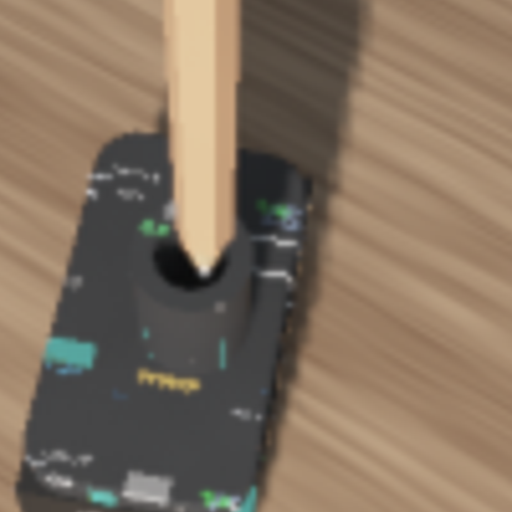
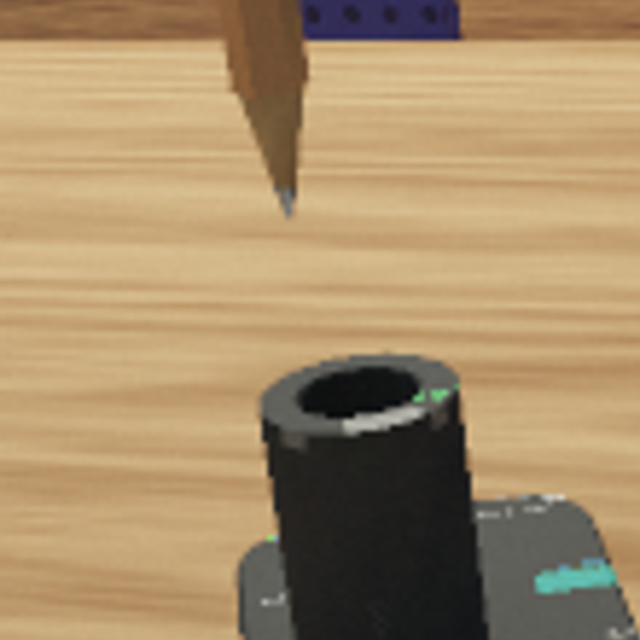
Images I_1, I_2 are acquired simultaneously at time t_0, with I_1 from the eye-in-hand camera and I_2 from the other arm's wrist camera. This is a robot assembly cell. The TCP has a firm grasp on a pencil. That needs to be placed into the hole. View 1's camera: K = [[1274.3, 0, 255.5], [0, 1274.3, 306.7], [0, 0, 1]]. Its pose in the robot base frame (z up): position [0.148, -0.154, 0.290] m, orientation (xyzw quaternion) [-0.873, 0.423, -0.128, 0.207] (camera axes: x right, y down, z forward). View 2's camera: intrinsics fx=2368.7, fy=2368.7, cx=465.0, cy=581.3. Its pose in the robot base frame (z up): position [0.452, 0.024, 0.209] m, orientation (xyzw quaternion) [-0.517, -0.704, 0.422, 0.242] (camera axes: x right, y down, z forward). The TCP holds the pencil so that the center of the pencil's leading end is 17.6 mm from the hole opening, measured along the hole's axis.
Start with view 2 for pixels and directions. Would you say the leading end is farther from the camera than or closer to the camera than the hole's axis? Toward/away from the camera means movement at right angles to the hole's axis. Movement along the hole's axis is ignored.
Farther

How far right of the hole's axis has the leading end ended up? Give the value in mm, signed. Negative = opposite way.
-4.9

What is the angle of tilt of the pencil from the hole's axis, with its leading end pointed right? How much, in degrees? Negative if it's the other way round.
0
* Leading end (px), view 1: (205, 271)
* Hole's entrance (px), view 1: (191, 254)
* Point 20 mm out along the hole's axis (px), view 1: (189, 203)
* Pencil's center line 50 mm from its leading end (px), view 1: (202, 113)
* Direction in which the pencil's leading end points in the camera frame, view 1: [-0.03, 0.39, 0.92]
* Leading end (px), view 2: (289, 218)
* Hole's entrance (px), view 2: (358, 392)
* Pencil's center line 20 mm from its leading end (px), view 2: (264, 41)
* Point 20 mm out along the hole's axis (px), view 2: (334, 221)
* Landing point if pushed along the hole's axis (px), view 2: (311, 363)
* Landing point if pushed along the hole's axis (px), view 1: (205, 312)

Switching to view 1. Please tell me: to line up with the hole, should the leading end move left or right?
Left

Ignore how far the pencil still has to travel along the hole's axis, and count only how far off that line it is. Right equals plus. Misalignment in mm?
2.3 mm
